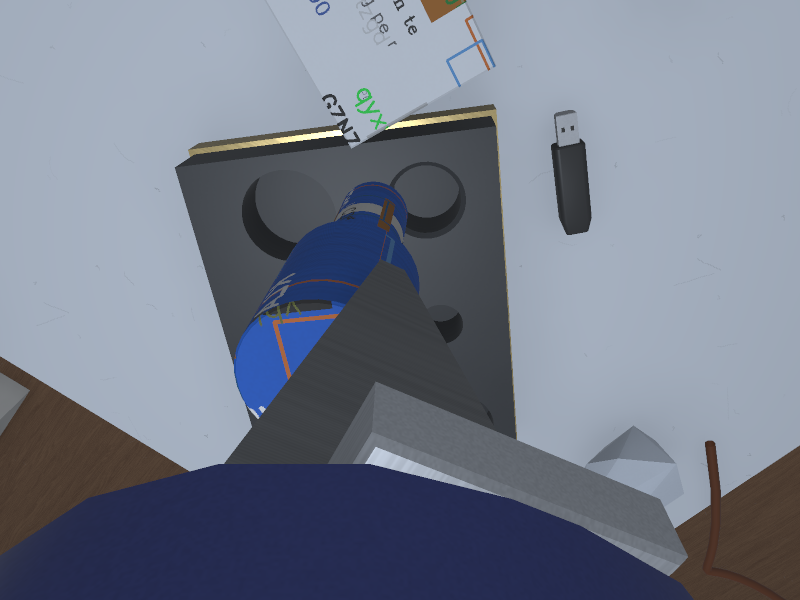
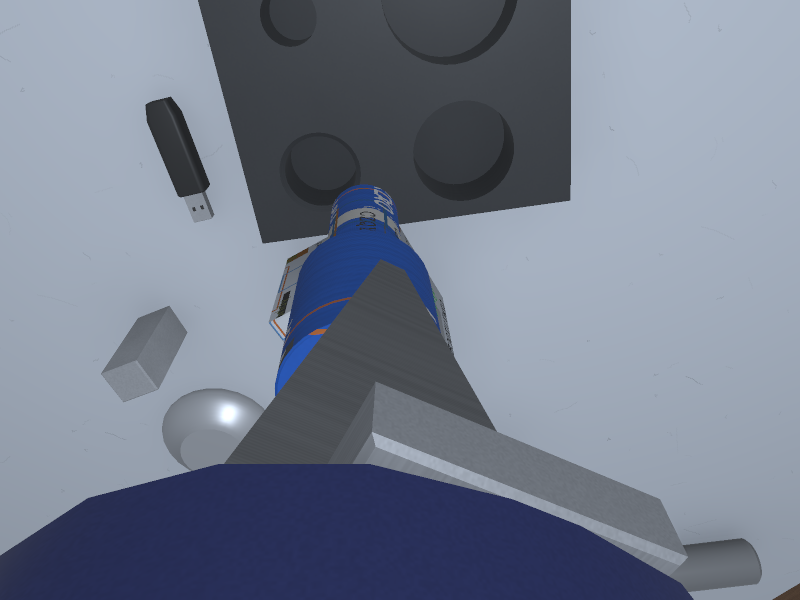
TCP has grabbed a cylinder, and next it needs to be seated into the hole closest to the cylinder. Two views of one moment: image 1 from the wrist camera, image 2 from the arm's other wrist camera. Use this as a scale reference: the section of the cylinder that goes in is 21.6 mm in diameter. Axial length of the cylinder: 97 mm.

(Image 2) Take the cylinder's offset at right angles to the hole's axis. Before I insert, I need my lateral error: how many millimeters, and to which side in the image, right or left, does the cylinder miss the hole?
17.1 mm, right

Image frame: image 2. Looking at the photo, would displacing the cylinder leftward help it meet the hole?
Yes

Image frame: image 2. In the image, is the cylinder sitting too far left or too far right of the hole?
Right

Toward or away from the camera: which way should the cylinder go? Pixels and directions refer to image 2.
Toward the camera

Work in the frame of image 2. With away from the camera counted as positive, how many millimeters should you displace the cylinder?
-1.8 mm
